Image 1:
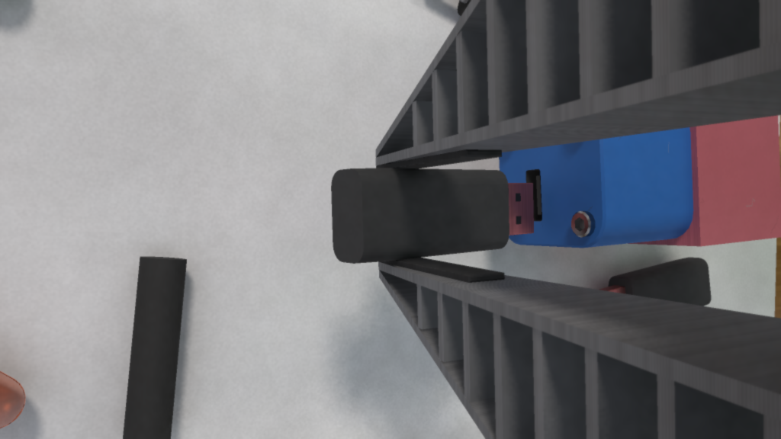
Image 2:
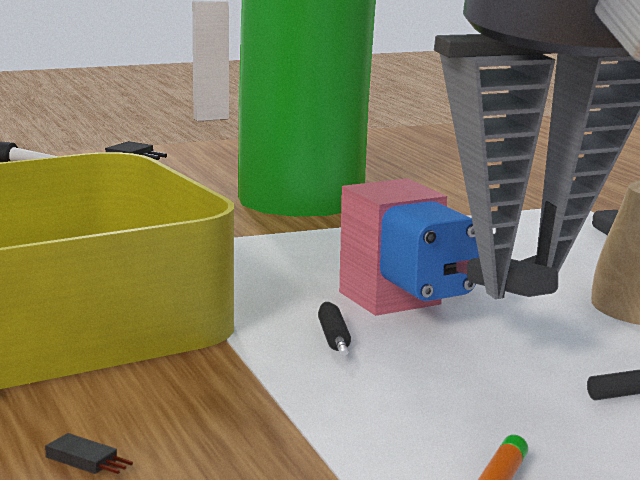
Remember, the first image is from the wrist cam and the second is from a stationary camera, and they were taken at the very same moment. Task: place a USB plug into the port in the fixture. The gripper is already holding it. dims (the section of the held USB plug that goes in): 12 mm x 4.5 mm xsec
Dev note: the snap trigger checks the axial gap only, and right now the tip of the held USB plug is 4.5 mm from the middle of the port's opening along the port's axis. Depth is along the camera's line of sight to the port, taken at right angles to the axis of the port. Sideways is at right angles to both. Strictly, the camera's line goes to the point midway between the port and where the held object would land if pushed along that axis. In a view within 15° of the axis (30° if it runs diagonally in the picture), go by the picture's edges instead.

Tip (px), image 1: [526, 208]
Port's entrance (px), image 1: [533, 195]
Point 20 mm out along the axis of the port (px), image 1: [467, 198]
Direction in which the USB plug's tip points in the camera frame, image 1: [0.78, -0.04, 0.62]
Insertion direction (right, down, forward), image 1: [0.87, -0.05, 0.48]
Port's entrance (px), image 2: [455, 268]
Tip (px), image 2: [467, 265]
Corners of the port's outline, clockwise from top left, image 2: [443, 264], [468, 260], [467, 271], [443, 275]
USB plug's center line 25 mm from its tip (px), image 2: [501, 273]
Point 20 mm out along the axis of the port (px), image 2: [482, 282]
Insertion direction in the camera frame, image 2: [-0.46, -0.28, 0.84]
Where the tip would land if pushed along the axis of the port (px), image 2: [461, 262]
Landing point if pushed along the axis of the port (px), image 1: [540, 207]
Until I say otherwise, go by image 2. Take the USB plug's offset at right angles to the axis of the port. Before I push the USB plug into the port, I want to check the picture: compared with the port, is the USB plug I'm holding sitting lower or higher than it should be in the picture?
higher
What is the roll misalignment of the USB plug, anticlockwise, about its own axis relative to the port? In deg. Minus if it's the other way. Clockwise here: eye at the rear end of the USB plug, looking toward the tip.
-1
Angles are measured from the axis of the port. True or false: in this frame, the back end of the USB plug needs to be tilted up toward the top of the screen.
False
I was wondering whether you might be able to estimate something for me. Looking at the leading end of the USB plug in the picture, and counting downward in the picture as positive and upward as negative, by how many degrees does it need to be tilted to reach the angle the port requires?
-8°
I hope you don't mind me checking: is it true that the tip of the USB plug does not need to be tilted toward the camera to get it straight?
No
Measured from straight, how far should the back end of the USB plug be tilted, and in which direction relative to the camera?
5°, away from the camera
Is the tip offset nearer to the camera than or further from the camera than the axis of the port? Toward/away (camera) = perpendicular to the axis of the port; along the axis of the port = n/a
Further
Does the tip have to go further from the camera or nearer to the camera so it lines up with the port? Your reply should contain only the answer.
Nearer
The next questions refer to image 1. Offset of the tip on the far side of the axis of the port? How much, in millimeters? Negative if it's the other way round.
-2
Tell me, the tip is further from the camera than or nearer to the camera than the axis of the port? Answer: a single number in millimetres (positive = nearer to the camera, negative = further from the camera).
2
